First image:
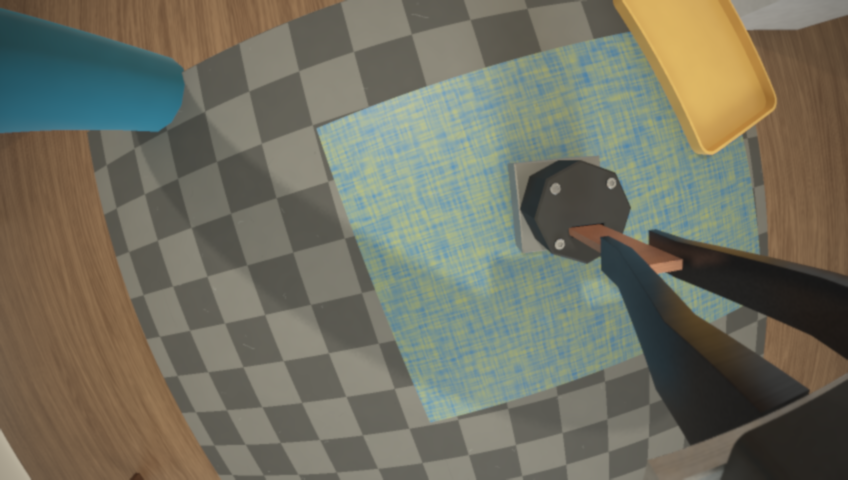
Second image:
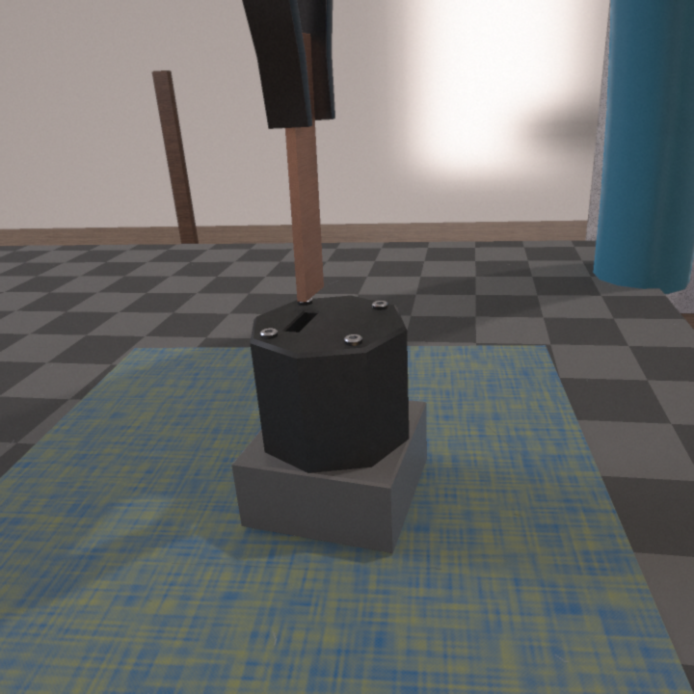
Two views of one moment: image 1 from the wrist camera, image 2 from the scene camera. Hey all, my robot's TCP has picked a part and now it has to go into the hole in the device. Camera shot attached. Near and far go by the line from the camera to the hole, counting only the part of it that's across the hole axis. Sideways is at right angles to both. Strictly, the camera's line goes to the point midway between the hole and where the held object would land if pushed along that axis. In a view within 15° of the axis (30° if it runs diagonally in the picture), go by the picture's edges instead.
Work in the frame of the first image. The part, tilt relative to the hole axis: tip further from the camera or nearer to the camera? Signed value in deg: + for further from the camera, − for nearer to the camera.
1

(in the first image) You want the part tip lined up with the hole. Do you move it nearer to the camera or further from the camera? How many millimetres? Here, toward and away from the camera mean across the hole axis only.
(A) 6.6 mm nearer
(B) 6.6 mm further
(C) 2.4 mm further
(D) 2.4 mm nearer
B

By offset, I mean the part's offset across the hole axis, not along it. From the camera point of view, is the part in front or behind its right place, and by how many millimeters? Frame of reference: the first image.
In front, 6.6 mm
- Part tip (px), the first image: (584, 229)
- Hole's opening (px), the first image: (588, 229)
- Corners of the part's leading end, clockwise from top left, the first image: (568, 227), (599, 224), (599, 230), (569, 234)
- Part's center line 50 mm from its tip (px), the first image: (616, 245)
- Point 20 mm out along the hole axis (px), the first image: (600, 235)
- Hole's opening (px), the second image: (301, 320)
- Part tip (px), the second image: (311, 294)
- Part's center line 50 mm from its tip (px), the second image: (303, 168)
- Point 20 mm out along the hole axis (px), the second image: (297, 273)
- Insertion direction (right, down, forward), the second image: [0.06, 0.91, 0.41]
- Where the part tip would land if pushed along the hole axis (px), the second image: (312, 315)
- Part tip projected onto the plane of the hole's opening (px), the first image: (579, 226)
